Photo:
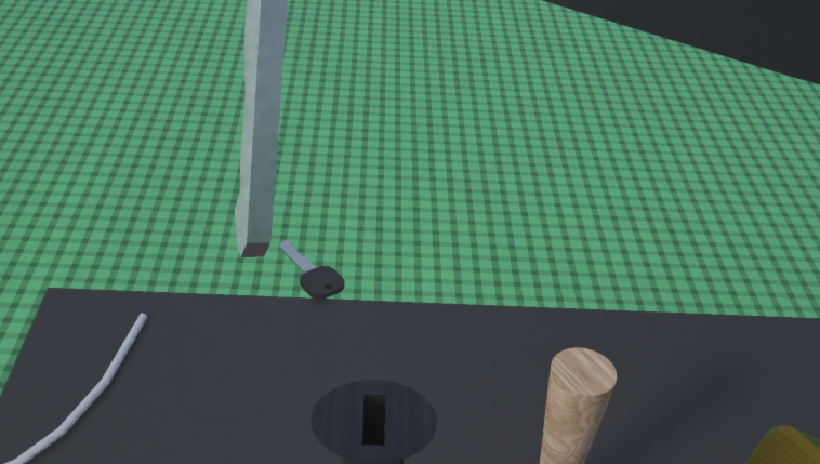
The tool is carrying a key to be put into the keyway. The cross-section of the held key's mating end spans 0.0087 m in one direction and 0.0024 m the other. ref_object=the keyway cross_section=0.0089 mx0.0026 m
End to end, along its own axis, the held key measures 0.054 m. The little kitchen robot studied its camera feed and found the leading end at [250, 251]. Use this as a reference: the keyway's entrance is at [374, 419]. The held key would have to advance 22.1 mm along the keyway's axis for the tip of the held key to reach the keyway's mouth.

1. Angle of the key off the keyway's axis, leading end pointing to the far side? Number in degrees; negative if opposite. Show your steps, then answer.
If it were straight, the key would be seen about 60° from end-on
It's seen about 65° from end-on
Its rear end leans 65 - 60 = 5° to the far side, so its leading end points to the near side
Final answer: -5
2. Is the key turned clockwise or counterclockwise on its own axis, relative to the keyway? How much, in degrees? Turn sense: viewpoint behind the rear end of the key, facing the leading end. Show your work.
Across its leading end, its midline runs from [238, 252] to [262, 251]
Matched to the keyway, that would run from [238, 250] to [262, 253]
So it's rolled about 16° counterclockwise
Final answer: 16 deg counterclockwise
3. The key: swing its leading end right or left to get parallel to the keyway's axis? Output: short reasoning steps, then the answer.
Leading end at [250, 251]
20 mm back along its center line: [261, 64]
If it were straight, that would be at [242, 70]
The difference has a component of 17.7 px right
At about 10.54 px/mm, that's 17.7 / 10.54 = 1.7 mm
Its rear end leans asin(1.7 / 20) = 5° that way, so its leading end points left
Final answer: right
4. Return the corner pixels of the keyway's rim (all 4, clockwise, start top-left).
[364, 394], [385, 395], [385, 445], [361, 445]
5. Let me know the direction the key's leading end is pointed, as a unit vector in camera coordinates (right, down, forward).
[-0.12, 0.92, 0.38]
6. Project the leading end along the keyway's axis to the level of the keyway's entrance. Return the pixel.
[257, 416]
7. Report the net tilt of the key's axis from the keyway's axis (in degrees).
8
